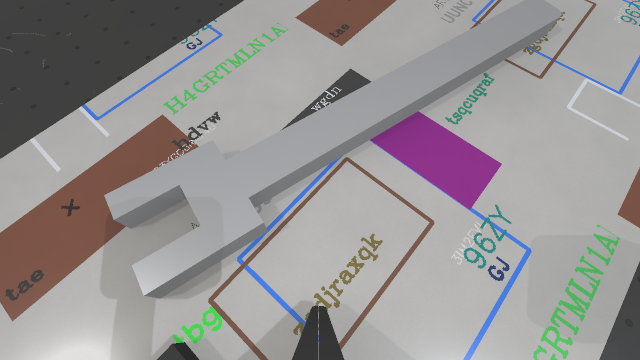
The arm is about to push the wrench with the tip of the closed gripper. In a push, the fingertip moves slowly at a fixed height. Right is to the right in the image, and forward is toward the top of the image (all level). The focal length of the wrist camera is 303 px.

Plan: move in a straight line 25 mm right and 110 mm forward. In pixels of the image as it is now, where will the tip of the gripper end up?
(364, 96)

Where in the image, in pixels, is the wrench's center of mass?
(360, 116)

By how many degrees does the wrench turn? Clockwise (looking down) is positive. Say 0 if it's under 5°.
0
